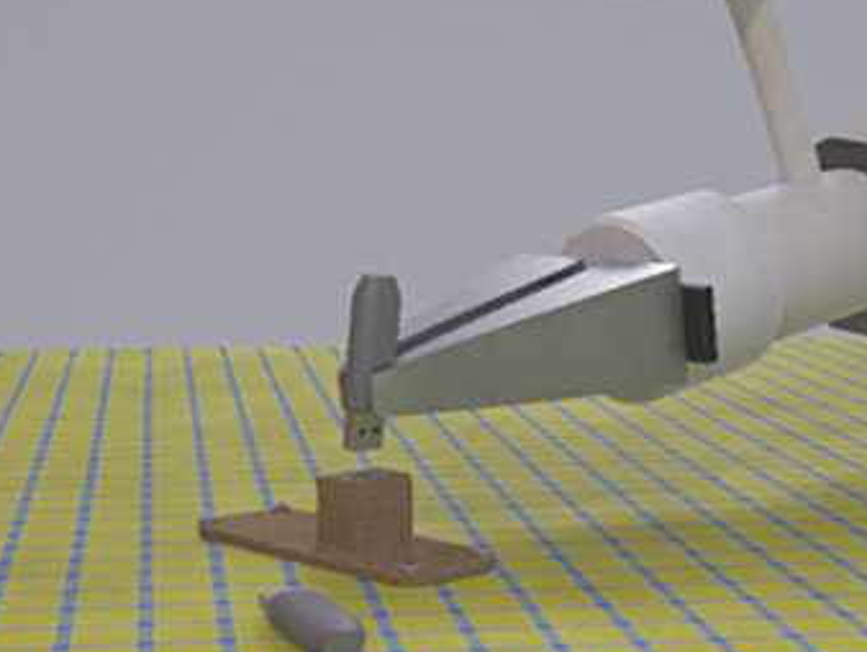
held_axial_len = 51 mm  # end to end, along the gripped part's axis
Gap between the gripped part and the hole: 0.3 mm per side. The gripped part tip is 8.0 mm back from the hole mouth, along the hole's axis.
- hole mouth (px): (364, 475)
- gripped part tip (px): (362, 448)
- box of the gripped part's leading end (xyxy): [341, 445, 382, 451]
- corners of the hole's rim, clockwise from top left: (342, 476), (375, 471), (386, 473), (353, 478)
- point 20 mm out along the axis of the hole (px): (363, 407)
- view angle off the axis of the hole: 80°
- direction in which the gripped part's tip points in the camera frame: [-0.12, 0.96, 0.27]
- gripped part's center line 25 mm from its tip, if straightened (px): (360, 362)
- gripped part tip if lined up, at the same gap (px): (363, 448)
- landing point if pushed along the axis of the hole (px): (362, 475)
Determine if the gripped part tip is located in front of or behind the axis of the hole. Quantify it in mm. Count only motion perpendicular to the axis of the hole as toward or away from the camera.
Can't tell exactly from this view: somewhere between 10.0 mm in front and 8.0 mm behind. A closer look or another angle would help.
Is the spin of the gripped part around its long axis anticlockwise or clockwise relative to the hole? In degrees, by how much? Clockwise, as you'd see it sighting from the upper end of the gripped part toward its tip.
Unclear from this view: probably between 7° clockwise and 23° anticlockwise. I'd look again from closer, or from another side.
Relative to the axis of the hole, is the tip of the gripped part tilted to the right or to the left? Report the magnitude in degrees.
6° left
